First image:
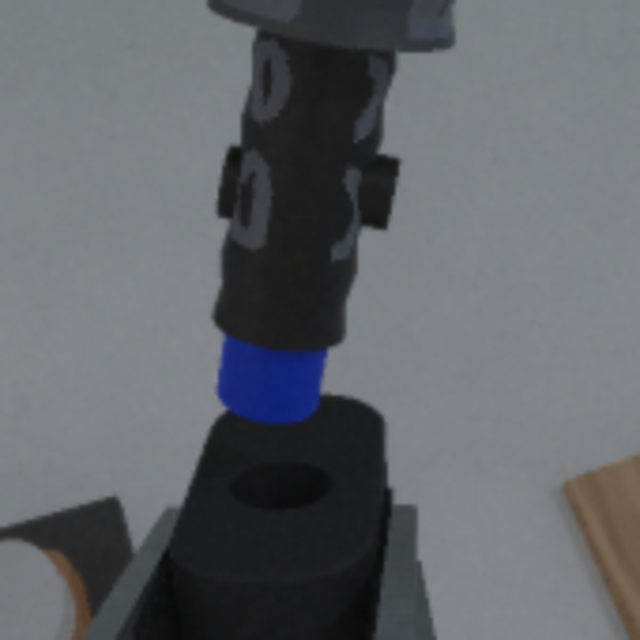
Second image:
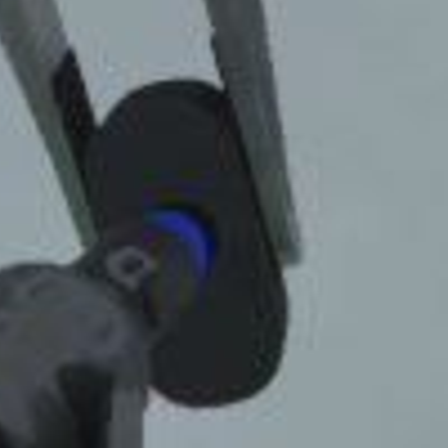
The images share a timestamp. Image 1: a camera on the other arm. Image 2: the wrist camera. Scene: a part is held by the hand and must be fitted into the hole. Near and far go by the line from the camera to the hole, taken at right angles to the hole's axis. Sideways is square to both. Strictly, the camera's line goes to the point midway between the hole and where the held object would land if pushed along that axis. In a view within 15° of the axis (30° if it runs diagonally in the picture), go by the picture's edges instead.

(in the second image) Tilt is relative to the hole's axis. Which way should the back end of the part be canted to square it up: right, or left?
It should be canted right.
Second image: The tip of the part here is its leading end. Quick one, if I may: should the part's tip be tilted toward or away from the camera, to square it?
Away
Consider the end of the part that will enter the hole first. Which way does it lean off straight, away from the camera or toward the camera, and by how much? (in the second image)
Toward the camera, 6°
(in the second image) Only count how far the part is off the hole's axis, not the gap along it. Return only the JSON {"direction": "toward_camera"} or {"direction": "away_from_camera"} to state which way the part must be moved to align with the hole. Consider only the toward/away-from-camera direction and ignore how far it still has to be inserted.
{"direction": "away_from_camera"}
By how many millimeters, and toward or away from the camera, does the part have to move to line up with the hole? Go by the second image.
2.1 mm away from the camera.
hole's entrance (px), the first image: (281, 485)
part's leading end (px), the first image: (266, 400)
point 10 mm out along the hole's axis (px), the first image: (275, 398)
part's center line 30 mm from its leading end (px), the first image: (314, 112)
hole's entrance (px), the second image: (179, 240)
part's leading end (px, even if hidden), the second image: (169, 248)
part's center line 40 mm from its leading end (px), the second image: (45, 368)
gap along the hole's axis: 10.7 mm
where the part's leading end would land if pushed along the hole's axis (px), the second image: (179, 223)
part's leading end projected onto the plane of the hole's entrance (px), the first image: (273, 494)
